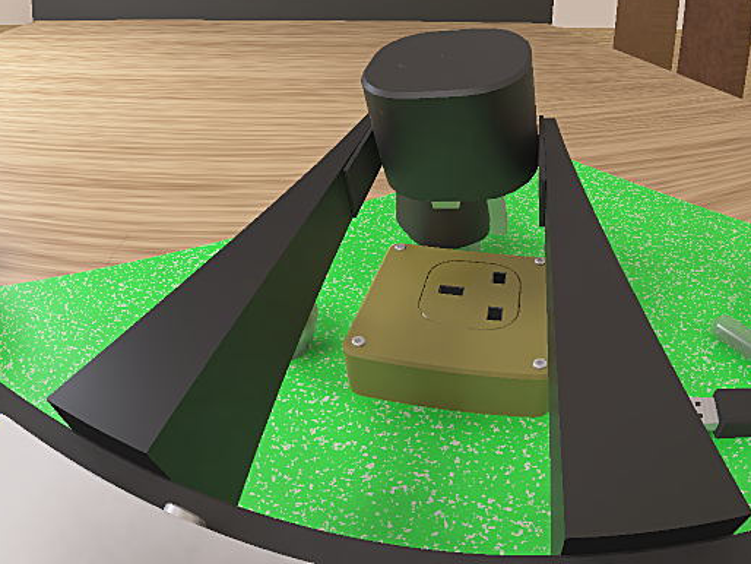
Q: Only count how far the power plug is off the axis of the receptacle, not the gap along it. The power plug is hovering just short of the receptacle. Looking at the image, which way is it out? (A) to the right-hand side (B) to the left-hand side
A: B
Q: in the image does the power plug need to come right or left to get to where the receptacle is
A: right
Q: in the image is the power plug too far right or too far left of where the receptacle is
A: too far left
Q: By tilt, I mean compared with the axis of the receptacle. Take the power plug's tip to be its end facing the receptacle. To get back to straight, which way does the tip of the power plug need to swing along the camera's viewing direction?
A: Toward the camera
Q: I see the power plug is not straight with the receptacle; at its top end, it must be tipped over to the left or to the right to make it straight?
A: It must be tipped to the right.
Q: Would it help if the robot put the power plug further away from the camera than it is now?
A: Yes
